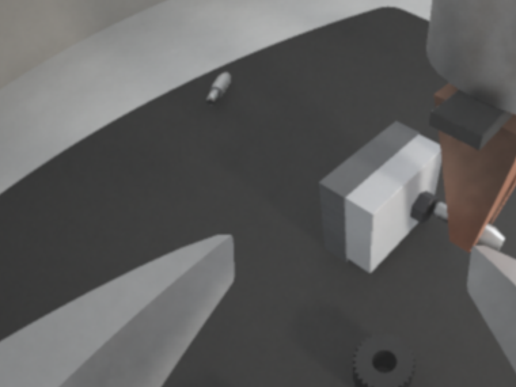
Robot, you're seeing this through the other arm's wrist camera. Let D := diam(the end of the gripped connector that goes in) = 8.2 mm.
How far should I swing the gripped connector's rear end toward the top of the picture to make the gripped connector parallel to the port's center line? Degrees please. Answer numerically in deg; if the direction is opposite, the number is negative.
-1

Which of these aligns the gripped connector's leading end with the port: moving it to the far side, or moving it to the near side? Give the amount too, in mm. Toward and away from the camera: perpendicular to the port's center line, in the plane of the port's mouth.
Unclear from this view: probably between 2.0 mm to the near side and 10.0 mm to the far side. I'd look again from closer, or from another side.

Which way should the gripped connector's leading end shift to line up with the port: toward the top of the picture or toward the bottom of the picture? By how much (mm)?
Down, 2.7 mm

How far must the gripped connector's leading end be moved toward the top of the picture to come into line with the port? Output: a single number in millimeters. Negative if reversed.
-2.7
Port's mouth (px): [430, 210]
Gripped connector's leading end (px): [435, 207]
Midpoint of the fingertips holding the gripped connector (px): [470, 233]
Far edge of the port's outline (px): [432, 211]

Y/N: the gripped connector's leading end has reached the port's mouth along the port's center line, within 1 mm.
No
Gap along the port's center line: 2.9 mm
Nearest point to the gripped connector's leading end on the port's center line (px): [434, 213]
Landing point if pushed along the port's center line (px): [431, 205]
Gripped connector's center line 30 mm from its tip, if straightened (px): [484, 236]
